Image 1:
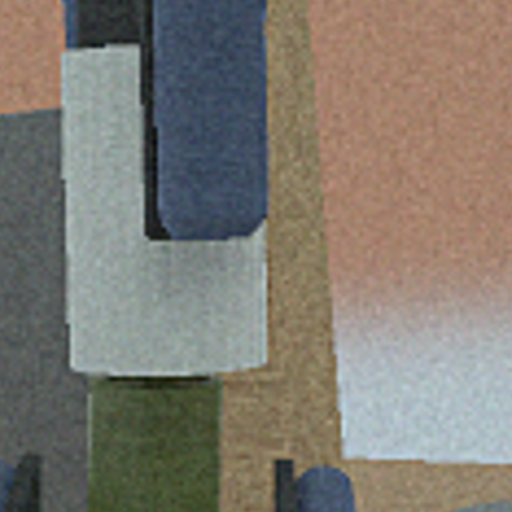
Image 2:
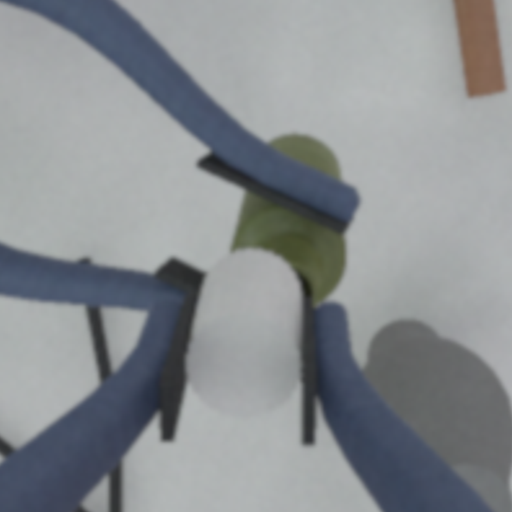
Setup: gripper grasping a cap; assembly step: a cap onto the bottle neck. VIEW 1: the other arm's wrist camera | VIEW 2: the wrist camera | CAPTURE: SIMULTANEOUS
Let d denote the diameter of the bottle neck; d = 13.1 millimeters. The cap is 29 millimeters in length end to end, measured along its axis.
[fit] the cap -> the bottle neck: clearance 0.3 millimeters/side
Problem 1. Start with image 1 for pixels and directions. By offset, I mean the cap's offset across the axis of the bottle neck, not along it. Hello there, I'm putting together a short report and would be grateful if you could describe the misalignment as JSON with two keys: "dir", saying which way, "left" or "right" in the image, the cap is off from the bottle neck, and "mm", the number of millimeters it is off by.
{"dir": "right", "mm": 1}
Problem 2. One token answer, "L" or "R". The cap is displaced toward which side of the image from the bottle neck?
R
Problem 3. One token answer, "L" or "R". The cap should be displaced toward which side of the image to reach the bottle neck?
L
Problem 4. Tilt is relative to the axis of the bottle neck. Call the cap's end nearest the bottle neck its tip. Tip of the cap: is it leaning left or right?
Right.
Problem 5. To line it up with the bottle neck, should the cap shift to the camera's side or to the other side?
the other side
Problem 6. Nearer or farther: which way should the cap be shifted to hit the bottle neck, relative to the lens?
Farther
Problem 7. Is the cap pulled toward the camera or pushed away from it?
pulled
